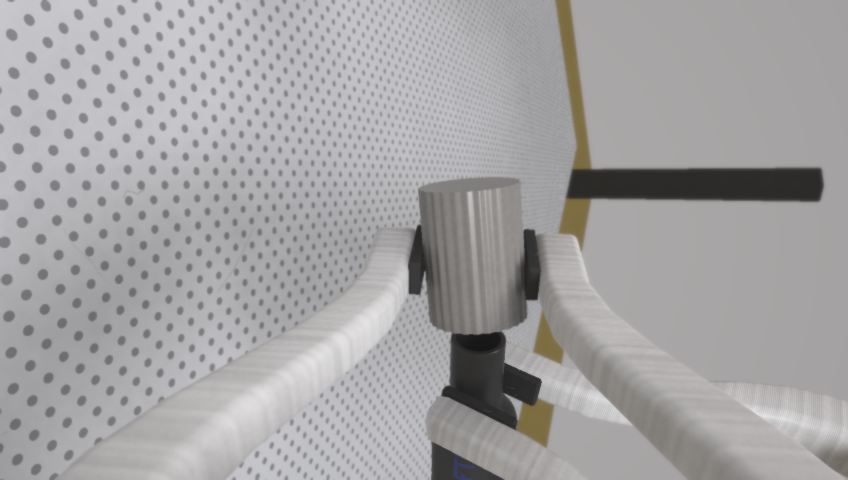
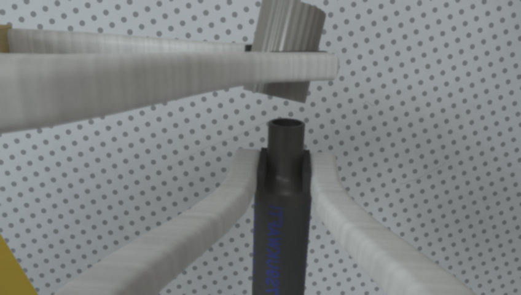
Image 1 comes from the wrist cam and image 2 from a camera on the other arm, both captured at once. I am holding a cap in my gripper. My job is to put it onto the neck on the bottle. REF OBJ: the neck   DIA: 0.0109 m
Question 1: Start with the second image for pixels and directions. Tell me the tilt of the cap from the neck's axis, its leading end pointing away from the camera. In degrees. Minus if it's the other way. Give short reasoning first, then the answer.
If it were straight, the cap would be seen about 79° from end-on
It's seen about 90° from end-on
Its rear end leans 90 - 79 = 11° further from the camera, so its leading end points nearer to the camera
So: -11

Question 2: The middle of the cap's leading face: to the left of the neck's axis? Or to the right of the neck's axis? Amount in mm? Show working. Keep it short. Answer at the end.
Leading end at (274, 96), neck at (286, 122)
Gap along the axis ≈ 7.9 mm
Pushed straight on, it lands at (272, 123)
Its miss has a component of 13.8 px to the left
Scale that way ≈ 3.43 px/mm
Offset = 13.8 / 3.43 = 4.0 mm
So: left, 4.0 mm

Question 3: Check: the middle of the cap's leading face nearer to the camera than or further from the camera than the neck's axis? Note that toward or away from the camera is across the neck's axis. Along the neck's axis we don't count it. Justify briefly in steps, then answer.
The second image: leading end at (274, 96), neck at (286, 122)
The first image: leading end at (478, 316), neck at (478, 337)
Let g be the gap along the axis, d the offset away from the second image's camera, and s the offset to the right in the second image
s ≈ -4.0 mm
In the second image it looks 7.2 mm out along the axis: 0.96 g + 0.26 d = 7.2
In the first image it looks -0.2 mm across the axis (right is positive): -0.92 d + 0.38 s = -0.2
Solving: g = 7.9 mm, d = -1.4 mm
So: nearer

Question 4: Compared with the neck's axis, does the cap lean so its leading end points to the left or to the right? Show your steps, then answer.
Leading end at (274, 96)
20 mm back along its center line: (290, 25)
If it were straight, that would be at (276, 22)
The difference has a component of 13.3 px to the right
At about 3.68 px/mm, that's 13.3 / 3.68 = 3.6 mm
Its rear end leans asin(3.6 / 20) = 10° that way, so its leading end points to the left
So: left
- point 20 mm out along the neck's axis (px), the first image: (482, 247)
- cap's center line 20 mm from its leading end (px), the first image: (470, 210)
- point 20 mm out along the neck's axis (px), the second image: (290, 52)
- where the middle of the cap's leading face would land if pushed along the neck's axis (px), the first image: (476, 350)

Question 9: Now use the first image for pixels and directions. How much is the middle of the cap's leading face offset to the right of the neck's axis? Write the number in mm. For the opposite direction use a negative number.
-0.2

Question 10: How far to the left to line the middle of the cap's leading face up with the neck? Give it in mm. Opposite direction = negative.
-0.2
